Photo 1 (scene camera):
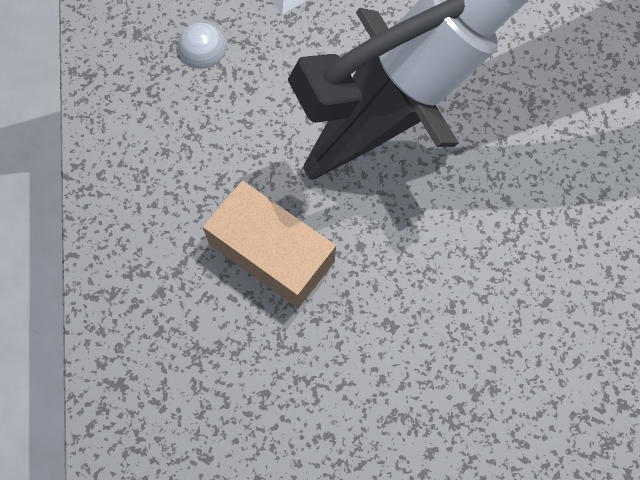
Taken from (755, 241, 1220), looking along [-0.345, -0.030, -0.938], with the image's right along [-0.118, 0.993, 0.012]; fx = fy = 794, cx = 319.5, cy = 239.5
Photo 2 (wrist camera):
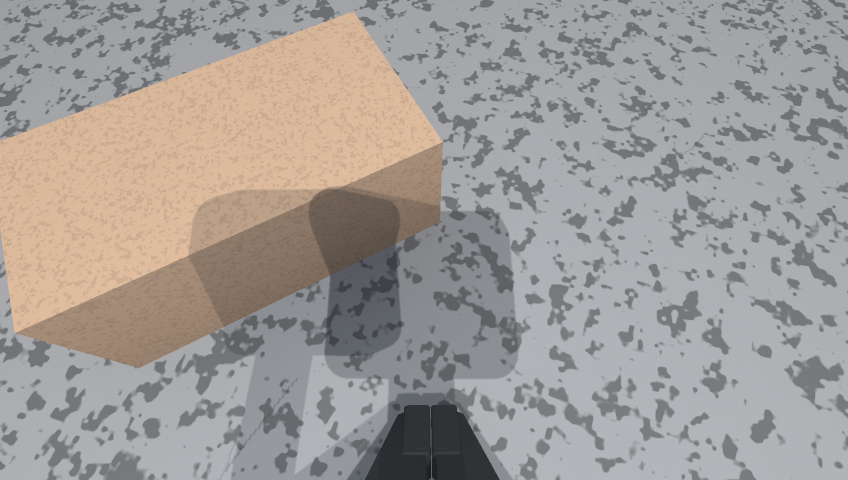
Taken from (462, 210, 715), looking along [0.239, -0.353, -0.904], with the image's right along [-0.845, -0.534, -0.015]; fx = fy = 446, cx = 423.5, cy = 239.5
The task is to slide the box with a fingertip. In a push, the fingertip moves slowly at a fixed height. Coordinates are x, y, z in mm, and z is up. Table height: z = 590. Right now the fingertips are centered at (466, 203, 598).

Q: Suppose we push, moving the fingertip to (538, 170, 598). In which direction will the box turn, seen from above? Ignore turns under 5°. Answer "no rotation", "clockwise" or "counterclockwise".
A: counterclockwise

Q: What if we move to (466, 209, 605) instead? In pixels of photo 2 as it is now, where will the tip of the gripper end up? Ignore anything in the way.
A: (416, 437)
